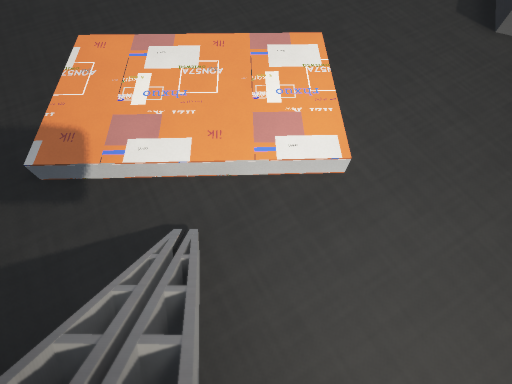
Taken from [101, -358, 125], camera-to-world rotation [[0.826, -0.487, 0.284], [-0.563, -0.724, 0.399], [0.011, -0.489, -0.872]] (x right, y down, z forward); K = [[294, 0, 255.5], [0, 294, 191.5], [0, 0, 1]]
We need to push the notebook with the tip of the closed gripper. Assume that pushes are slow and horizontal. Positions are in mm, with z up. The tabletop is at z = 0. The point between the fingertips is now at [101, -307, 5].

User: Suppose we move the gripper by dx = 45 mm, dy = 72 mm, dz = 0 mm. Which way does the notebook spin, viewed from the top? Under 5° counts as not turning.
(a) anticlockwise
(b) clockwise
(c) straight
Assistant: c

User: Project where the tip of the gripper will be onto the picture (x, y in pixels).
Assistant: [198, 98]

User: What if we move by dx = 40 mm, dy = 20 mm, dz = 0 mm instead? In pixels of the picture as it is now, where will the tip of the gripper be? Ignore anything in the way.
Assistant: [239, 165]

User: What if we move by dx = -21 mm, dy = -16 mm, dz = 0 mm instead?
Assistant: [157, 303]

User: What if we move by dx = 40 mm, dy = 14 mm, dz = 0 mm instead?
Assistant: [246, 175]

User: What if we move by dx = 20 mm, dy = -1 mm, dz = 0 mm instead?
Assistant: [227, 220]

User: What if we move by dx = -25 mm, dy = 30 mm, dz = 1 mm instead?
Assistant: [102, 218]
